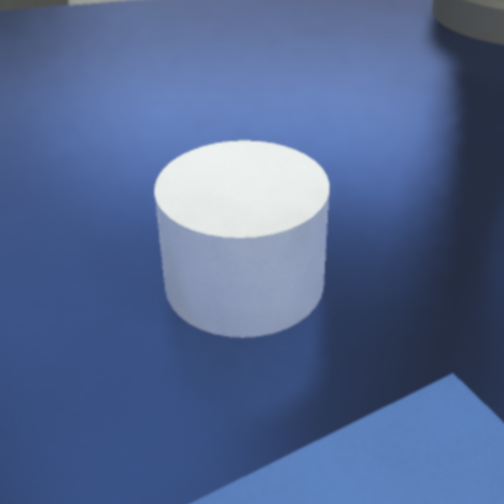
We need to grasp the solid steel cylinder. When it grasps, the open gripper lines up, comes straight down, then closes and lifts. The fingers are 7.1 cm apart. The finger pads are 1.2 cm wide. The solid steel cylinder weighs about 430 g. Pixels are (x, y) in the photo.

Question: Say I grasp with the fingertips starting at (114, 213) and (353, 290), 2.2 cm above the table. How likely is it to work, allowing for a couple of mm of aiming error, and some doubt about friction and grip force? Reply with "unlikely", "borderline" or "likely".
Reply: borderline
